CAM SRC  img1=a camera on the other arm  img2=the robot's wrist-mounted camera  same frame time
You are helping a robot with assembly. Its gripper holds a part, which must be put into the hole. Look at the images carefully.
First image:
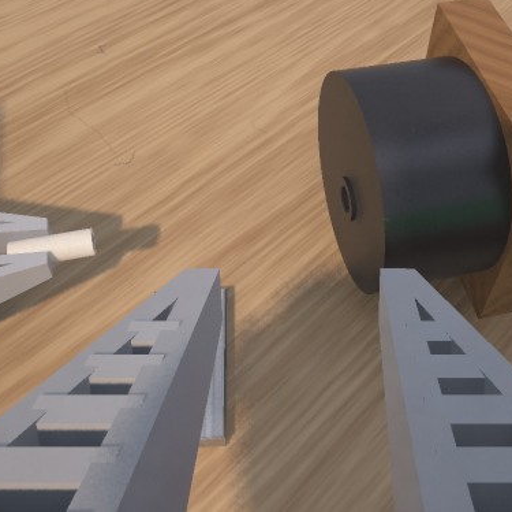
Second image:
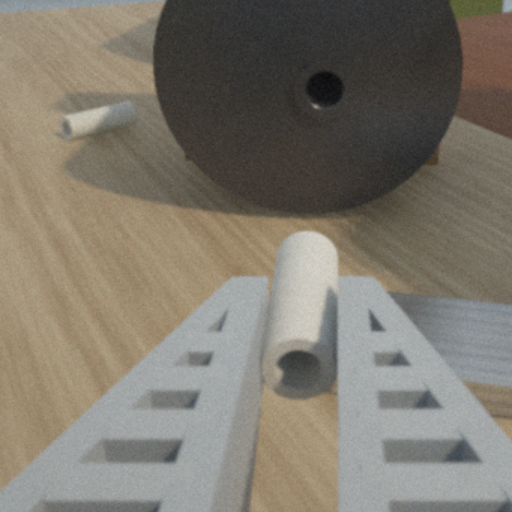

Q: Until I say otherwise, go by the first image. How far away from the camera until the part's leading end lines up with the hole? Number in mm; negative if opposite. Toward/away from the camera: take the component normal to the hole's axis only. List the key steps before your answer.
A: The first image: tip at x=93, y=241, hole at x=344, y=199
The second image: tip at x=307, y=258, hole at x=324, y=90
Let g be the gap along the axis, d the offset away from the first image's camera, and s the offset downward in the first image
s ≈ -0.5 mm
In the first image it looks 69.4 mm out along the axis: 0.97 g + 0.24 d = 69.4
In the second image it looks 20.5 mm out along the axis: 0.28 g + 0.79 d + 0.55 s = 20.5
Solving: g = 71.3 mm, d = 1.0 mm
So: -1.0

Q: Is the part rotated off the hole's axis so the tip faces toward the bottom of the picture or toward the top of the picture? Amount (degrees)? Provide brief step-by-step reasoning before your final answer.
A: Tip at x=93, y=241
10 mm back along its center line: x=54, y=248
If it were straight, that would be at x=54, y=248
The difference has a component of 0.0 px toward the bottom of the picture
At about 3.74 px/mm, that's 0.0 / 3.74 = 0.0 mm
Its rear end leans asin(0.0 / 10) = 0° that way
So: 0 deg
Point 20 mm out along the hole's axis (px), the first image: x=278, y=211
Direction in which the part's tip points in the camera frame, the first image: [0.96, -0.15, 0.23]
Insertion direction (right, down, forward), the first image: [0.96, -0.15, 0.23]
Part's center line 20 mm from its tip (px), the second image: x=299, y=361
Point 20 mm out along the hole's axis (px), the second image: x=323, y=120
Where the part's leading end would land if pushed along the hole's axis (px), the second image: x=319, y=92
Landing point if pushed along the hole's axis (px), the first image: x=343, y=197
